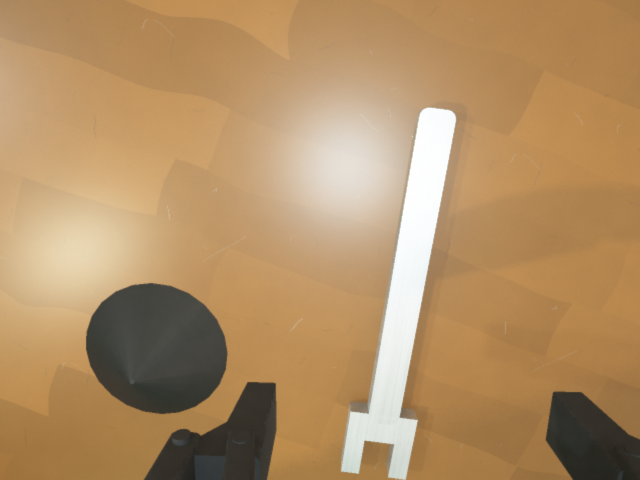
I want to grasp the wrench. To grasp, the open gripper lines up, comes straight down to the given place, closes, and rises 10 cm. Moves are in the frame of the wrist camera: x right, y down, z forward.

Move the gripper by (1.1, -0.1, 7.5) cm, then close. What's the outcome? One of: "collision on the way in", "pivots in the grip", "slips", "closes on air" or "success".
closes on air

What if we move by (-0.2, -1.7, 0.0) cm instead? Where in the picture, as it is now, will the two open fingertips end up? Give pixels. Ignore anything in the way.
(270, 355) and (543, 363)

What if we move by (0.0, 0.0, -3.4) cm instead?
(263, 458) and (619, 471)

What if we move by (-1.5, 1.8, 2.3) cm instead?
(242, 433) and (477, 441)
